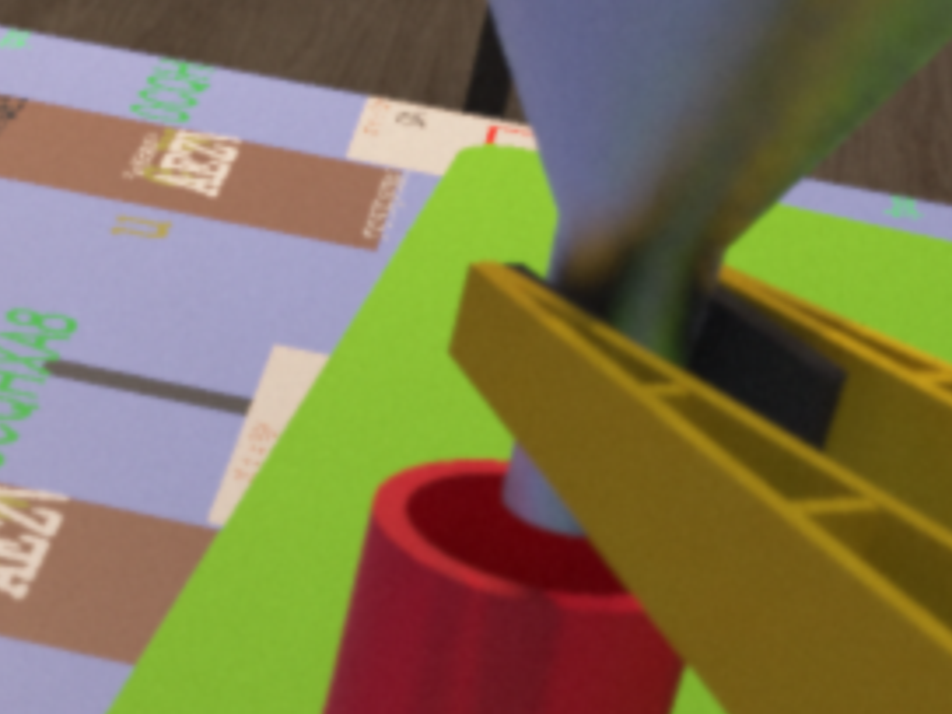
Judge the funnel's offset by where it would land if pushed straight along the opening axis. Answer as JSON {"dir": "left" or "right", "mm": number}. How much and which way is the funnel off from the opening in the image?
{"dir": "right", "mm": 1.3}
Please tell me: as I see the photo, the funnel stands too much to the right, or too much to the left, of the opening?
Too much to the right
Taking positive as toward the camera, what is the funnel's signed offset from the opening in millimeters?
+5.0 mm
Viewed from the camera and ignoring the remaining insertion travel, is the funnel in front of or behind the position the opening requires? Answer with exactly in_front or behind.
in_front
